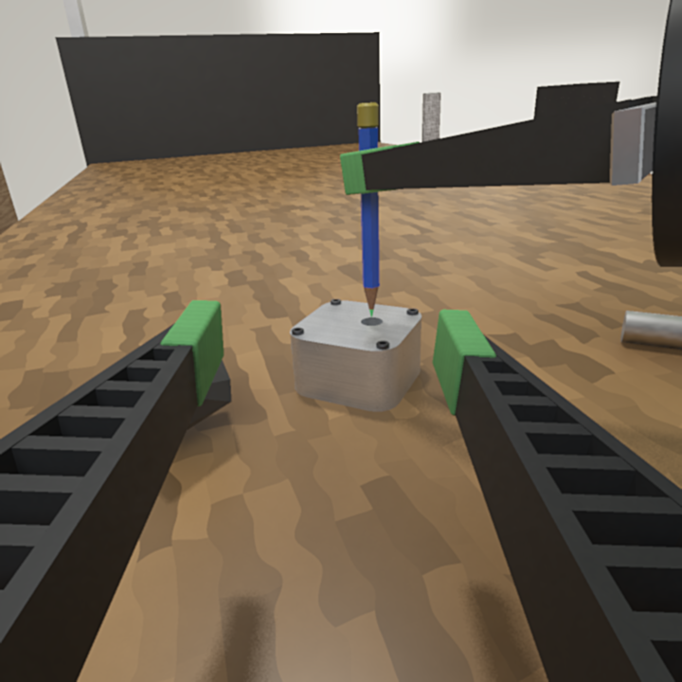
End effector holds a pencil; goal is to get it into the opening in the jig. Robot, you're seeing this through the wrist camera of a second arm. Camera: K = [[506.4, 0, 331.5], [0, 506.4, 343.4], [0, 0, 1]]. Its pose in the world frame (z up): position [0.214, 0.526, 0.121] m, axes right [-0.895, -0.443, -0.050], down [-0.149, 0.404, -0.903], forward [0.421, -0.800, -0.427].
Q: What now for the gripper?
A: Shift the pencil 0.9 mm nearer to the camera. Then slide it straight in.
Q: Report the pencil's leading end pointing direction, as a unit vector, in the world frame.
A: [0.00, 0.00, -1.00]
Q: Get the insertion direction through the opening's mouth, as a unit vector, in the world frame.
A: [0.00, 0.00, -1.00]
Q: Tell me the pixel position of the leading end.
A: (371, 316)
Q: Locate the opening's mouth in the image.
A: (371, 321)
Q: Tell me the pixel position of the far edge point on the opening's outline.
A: (371, 317)
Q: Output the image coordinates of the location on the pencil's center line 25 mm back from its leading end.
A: (370, 263)
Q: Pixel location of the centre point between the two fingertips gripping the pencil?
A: (357, 171)
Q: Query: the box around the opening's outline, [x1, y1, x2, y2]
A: [360, 317, 383, 325]
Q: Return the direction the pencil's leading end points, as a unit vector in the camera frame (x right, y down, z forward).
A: [0.05, 0.90, 0.43]
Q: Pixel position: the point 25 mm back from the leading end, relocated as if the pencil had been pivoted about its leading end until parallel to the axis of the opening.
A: (370, 263)
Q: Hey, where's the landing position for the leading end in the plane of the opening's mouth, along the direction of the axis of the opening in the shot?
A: (371, 320)
